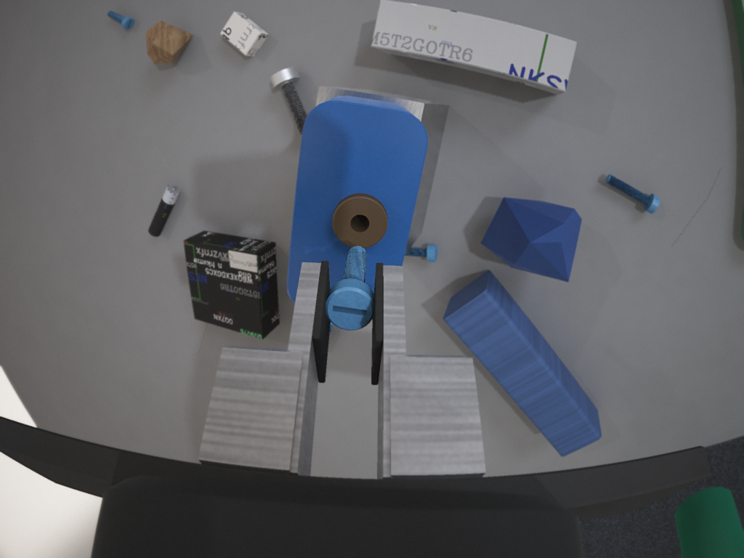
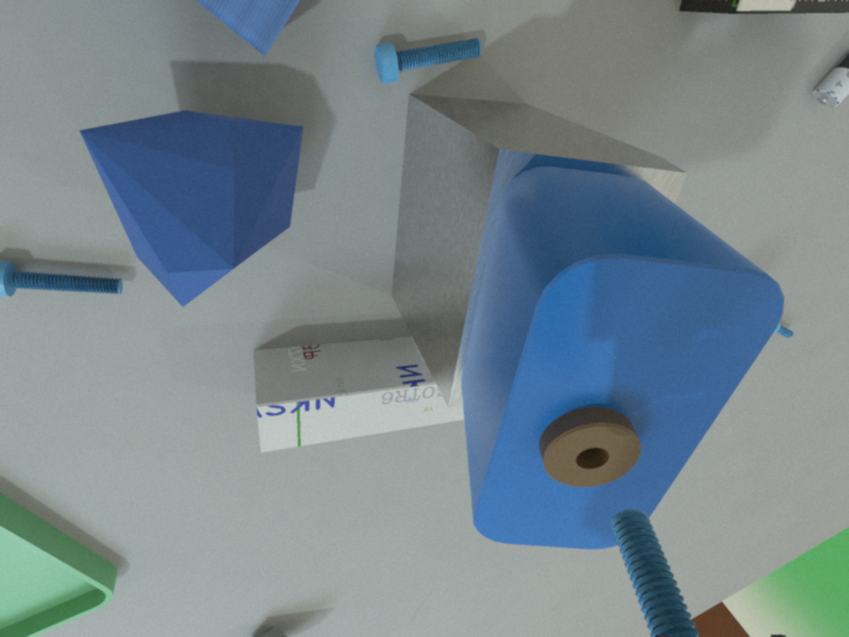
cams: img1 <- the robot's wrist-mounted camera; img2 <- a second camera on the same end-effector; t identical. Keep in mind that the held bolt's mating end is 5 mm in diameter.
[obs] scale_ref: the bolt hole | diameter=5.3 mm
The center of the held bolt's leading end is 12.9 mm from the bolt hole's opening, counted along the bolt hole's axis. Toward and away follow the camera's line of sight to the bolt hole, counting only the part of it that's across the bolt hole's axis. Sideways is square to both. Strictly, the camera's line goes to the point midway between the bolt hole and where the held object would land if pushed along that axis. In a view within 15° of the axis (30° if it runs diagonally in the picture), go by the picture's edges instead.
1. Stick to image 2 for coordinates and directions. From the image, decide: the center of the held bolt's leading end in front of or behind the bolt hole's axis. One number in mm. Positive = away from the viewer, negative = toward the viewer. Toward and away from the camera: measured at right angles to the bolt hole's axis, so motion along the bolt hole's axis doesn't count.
-3

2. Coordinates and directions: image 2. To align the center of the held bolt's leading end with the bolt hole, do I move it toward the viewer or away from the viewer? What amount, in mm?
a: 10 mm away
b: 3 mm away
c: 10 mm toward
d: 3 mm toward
b
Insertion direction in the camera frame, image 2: [0.00, -0.56, 0.83]
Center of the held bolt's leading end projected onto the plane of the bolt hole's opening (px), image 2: (597, 442)
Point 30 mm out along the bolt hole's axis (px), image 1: (356, 270)
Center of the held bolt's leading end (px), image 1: (357, 254)
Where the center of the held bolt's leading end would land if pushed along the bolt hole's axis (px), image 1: (359, 236)
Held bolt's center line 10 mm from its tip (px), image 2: (661, 601)
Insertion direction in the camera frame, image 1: [0.00, -0.45, 0.89]
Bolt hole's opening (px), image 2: (592, 458)

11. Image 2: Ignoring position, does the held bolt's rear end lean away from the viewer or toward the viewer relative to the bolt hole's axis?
Away

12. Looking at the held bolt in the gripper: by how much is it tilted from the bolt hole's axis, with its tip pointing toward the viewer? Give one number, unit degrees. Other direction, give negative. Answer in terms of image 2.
+3
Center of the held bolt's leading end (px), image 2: (628, 518)
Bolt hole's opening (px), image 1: (359, 223)
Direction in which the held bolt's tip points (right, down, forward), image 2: [-0.02, -0.60, 0.80]
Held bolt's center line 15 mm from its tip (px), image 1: (354, 279)

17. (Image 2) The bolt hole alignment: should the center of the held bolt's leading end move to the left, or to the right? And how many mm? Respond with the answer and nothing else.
2 mm left

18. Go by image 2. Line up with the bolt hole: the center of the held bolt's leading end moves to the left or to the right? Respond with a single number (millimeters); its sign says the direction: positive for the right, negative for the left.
-2

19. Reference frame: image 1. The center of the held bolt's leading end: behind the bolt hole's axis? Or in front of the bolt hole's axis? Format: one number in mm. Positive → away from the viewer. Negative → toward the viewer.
+4

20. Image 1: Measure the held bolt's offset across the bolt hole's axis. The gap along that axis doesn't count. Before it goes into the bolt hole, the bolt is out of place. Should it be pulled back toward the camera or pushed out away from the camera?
Pulled back
